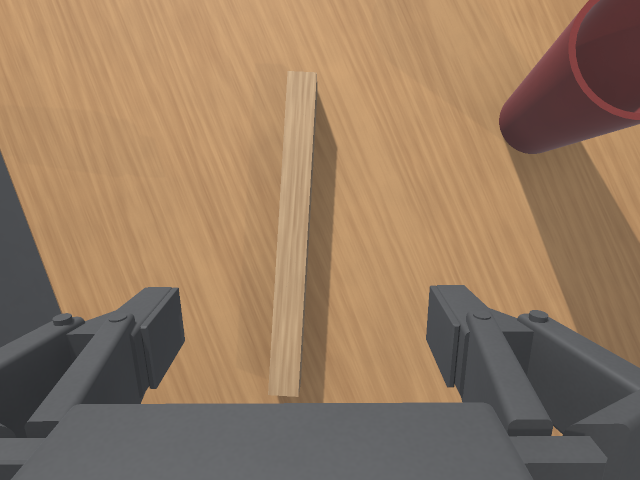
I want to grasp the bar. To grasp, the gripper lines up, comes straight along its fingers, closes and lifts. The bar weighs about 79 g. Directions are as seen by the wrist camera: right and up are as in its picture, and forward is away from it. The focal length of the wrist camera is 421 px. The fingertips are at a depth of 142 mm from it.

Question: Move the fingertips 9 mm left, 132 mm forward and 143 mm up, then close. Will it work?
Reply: No
